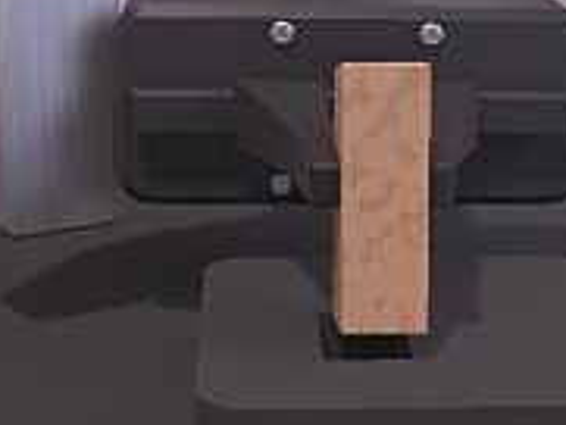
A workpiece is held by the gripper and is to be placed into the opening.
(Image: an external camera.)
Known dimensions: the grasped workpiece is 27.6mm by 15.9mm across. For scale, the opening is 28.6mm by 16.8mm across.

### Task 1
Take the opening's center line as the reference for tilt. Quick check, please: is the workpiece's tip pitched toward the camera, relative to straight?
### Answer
Yes
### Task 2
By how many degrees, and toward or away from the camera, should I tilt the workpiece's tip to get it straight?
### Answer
12 degrees, away from the camera.
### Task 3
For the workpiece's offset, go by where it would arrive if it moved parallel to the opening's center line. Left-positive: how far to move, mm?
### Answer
2.9 mm
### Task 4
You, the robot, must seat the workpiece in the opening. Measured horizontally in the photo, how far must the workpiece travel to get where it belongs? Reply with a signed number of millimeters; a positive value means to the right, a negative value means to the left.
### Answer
-2.9 mm
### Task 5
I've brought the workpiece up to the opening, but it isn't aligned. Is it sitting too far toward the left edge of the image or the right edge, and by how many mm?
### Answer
The right edge, 2.9 mm
